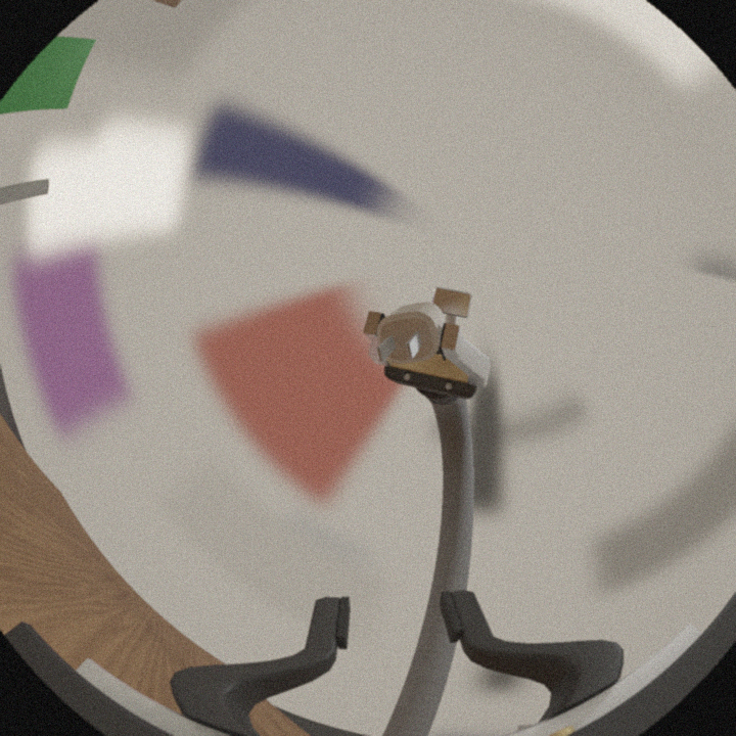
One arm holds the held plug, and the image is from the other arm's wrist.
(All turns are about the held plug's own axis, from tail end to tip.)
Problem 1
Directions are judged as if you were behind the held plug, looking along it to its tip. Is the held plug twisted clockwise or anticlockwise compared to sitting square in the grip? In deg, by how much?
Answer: Clockwise, 18 deg
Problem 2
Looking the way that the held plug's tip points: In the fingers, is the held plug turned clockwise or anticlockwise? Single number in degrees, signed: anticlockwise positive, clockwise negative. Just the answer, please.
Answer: -18
